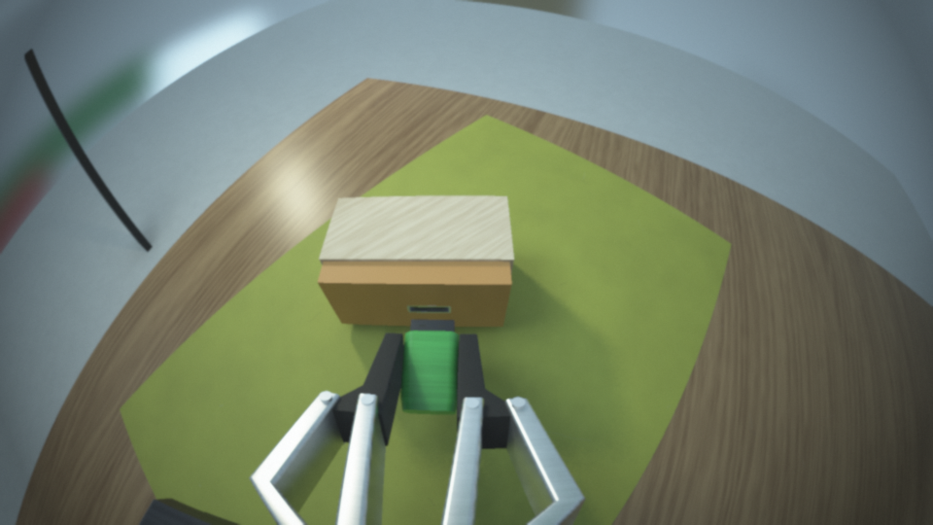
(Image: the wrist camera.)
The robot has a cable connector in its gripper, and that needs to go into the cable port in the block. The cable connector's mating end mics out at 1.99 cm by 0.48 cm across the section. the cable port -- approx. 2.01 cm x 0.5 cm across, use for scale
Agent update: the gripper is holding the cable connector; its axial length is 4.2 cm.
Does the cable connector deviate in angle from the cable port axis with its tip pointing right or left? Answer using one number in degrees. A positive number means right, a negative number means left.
0
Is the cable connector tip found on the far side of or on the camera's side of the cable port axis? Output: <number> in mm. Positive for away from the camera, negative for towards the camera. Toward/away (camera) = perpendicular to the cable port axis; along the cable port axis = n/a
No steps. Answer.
-13.0
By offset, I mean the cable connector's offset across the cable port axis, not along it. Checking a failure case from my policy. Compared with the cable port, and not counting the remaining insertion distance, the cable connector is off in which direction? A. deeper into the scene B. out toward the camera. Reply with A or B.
B
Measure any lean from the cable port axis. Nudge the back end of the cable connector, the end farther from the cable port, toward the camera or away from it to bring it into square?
Toward the camera
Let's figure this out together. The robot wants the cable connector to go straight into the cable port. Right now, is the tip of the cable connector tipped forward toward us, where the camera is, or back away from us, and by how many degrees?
Forward toward us, 3 degrees.
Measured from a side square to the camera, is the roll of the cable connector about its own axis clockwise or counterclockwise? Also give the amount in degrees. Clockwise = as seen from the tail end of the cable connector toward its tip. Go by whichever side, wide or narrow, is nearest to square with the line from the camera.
counterclockwise, 6 degrees
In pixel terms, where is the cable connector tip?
[433, 321]
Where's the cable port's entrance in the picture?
[429, 309]
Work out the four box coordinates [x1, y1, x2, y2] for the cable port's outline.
[409, 306, 449, 312]
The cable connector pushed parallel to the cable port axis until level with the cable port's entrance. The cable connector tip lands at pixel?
[434, 296]
